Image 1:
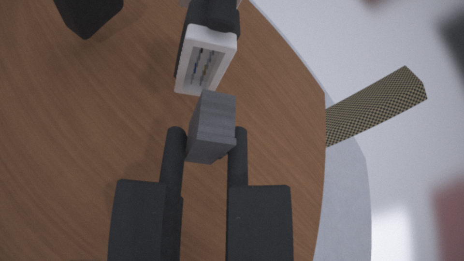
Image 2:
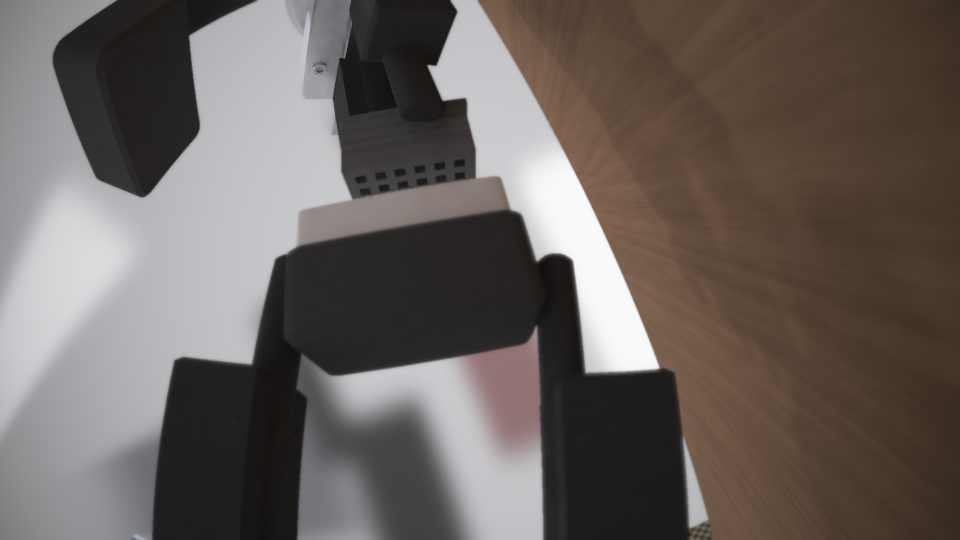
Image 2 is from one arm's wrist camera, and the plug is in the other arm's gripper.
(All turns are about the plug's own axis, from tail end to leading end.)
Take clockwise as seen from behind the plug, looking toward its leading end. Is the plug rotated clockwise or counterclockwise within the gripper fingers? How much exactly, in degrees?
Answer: 21° clockwise

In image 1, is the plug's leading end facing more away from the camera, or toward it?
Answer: Away

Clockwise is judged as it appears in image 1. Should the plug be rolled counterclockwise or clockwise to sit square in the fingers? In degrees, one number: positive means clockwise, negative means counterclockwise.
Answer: -21
